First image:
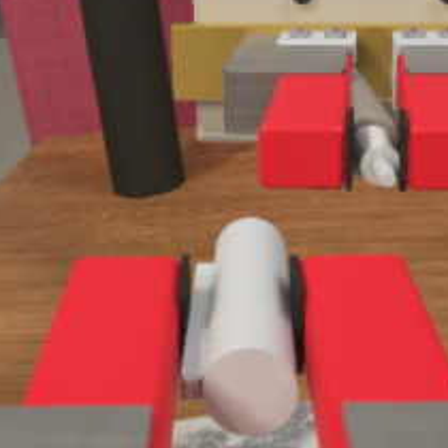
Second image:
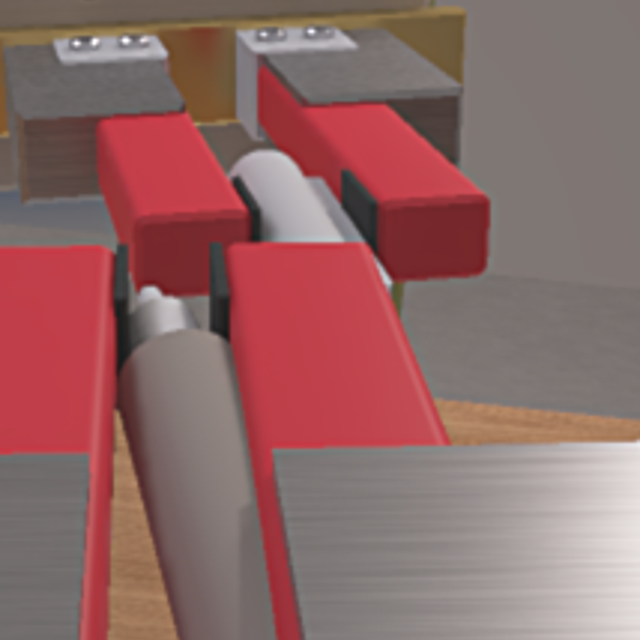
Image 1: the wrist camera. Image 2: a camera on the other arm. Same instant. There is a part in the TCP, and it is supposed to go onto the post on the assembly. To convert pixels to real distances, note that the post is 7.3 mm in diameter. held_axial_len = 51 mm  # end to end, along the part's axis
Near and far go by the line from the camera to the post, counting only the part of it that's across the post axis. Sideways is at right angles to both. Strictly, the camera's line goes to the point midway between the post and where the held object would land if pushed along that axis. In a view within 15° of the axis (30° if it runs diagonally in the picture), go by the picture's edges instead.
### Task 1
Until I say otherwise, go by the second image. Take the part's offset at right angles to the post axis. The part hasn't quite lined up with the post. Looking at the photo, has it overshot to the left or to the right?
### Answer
It has overshot to the right.

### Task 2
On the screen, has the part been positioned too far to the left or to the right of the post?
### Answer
It has been positioned too far to the right.

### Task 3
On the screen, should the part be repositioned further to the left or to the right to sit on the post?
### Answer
It should be repositioned further to the left.

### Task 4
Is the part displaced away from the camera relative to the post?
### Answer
Yes

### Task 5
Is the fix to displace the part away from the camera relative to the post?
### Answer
No

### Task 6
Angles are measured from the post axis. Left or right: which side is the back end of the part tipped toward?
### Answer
Right

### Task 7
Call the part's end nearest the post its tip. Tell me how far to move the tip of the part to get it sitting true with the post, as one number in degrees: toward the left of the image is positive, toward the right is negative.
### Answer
-1.8°

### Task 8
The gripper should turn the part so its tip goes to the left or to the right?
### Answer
So the tip goes to the right.
